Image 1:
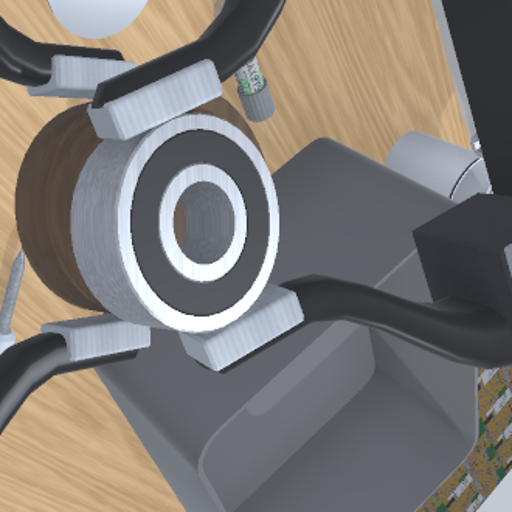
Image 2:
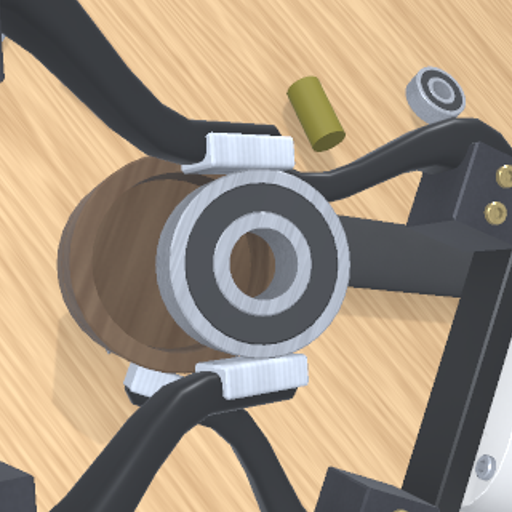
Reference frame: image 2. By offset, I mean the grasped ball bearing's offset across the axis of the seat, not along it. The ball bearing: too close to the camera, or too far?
Too far
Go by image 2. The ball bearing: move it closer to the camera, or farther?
Closer
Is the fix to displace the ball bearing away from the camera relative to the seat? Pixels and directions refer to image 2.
No
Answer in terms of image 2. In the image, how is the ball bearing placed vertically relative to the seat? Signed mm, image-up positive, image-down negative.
-1.2 mm
